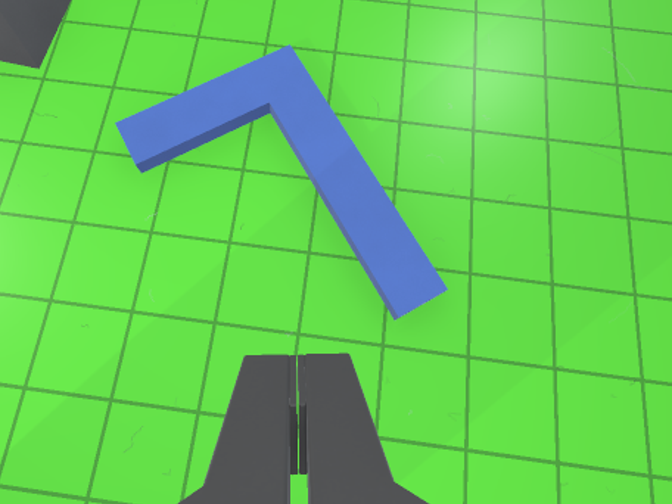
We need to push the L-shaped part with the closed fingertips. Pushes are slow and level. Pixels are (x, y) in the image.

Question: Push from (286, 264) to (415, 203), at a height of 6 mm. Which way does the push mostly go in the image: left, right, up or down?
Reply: right

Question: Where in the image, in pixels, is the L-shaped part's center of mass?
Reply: (290, 154)

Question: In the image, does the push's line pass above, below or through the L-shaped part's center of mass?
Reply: Below it

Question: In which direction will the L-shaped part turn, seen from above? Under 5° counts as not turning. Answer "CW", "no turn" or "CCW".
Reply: CCW
